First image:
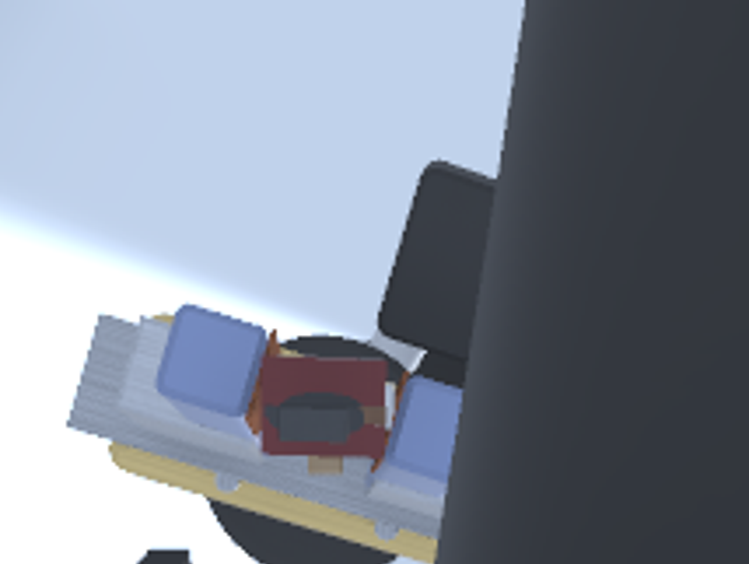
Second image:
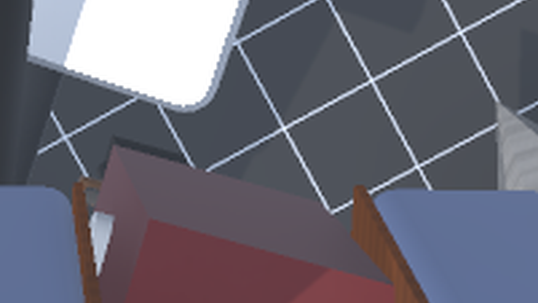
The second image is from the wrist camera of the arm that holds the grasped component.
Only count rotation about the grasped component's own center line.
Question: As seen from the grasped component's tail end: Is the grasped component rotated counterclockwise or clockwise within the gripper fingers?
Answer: clockwise
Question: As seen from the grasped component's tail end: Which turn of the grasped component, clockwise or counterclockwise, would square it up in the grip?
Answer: counterclockwise
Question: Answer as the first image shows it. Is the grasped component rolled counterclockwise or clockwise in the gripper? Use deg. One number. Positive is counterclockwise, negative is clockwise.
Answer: 15
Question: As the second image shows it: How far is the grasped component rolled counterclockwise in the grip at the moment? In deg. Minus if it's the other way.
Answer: -15
